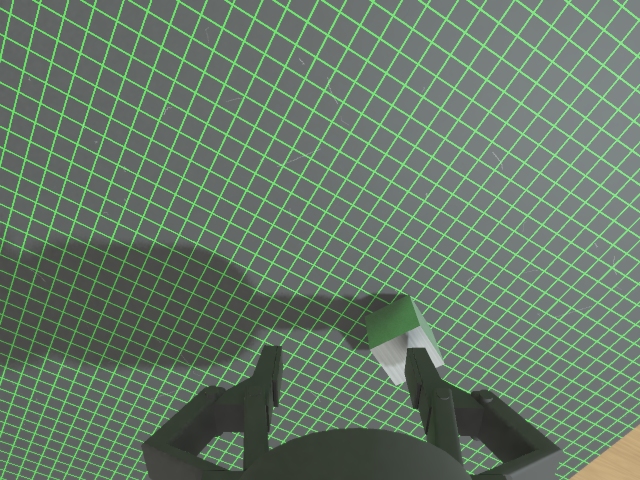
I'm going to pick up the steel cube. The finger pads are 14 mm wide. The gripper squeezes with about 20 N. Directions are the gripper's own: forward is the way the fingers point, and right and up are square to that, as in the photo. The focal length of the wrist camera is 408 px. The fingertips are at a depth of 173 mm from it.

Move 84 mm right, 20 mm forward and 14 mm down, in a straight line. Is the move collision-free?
No

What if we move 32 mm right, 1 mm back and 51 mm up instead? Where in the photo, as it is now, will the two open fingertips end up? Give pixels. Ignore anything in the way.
(366, 252) and (508, 254)

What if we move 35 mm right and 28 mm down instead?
(362, 407) and (478, 409)

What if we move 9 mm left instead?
(262, 357) and (384, 359)

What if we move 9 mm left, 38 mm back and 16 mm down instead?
(247, 464) and (393, 466)
